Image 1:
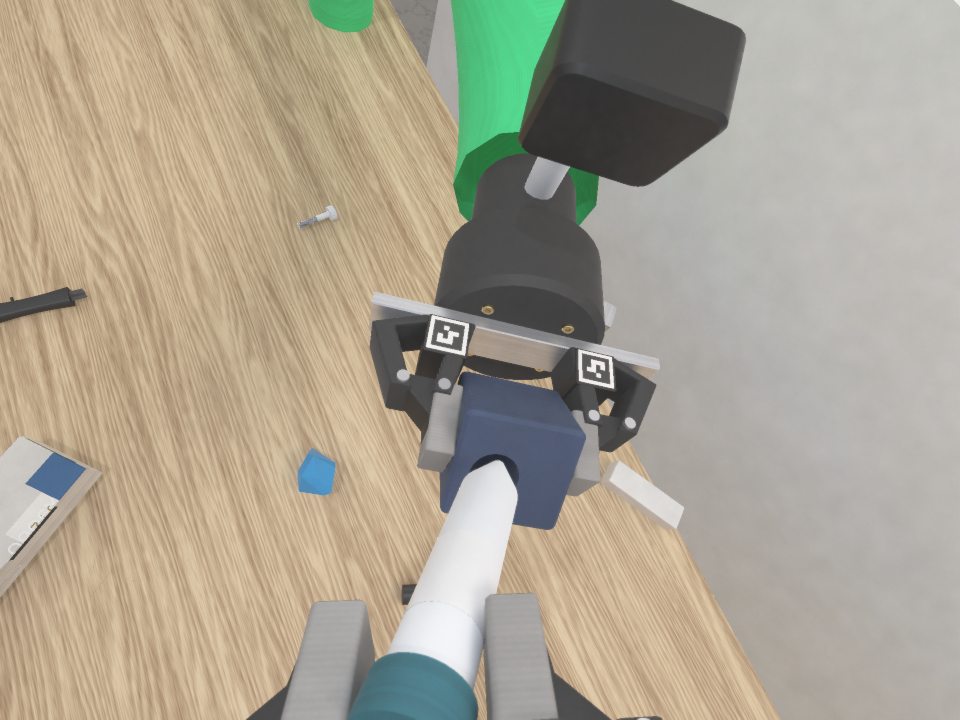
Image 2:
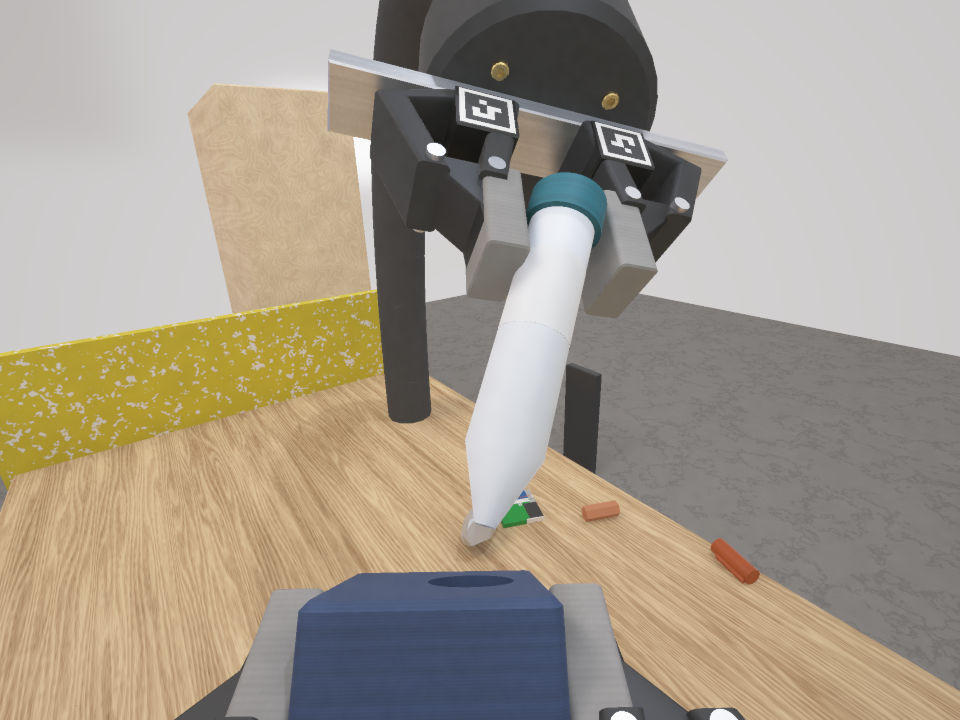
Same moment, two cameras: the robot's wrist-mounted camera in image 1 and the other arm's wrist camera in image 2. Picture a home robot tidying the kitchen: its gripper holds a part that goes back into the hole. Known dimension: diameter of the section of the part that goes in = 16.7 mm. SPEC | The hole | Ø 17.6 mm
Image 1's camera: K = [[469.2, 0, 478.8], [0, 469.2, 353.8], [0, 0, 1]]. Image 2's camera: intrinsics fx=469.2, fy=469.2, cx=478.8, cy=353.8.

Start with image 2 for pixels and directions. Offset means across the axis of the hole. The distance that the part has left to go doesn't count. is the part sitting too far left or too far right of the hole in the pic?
too far right

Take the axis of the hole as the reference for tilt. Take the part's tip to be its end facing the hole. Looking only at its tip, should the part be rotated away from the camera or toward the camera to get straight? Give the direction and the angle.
Away from the camera, 6°

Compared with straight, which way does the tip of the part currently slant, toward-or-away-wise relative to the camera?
Toward the camera

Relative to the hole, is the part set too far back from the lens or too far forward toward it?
Too far forward toward the lens, 10 mm.

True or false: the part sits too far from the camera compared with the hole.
False

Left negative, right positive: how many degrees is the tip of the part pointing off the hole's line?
-16°

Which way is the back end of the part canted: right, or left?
It's canted right.

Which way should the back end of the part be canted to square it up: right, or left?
It should be canted left.
